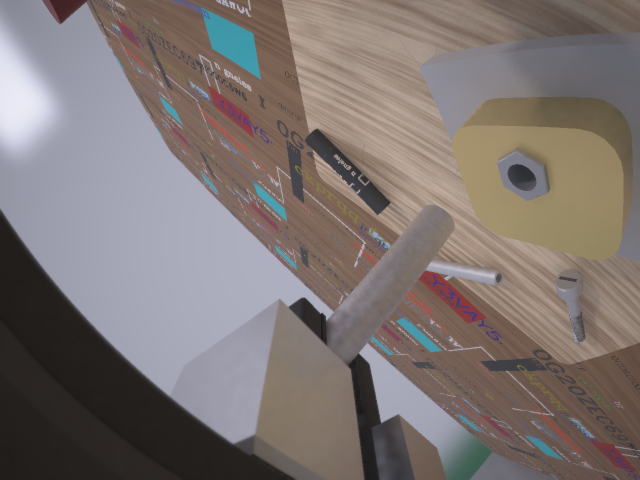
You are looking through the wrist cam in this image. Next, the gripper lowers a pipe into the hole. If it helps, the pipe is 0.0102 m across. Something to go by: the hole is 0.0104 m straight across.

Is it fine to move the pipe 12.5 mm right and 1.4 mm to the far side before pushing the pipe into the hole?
Not yet. Tilt the pipe's tail end 2° left and 5° to the far side, pivoting on its tip. Then make that move, and guide it straight in.
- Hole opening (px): [521, 177]
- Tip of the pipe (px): [438, 219]
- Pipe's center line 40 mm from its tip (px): [342, 337]
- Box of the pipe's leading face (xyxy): [422, 204, 454, 234]
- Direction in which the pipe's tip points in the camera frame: [0.66, -0.67, 0.34]
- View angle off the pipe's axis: 54°
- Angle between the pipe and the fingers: 57°
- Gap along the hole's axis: 33.1 mm
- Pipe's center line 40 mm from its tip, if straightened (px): [336, 334]
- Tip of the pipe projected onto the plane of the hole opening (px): [492, 151]
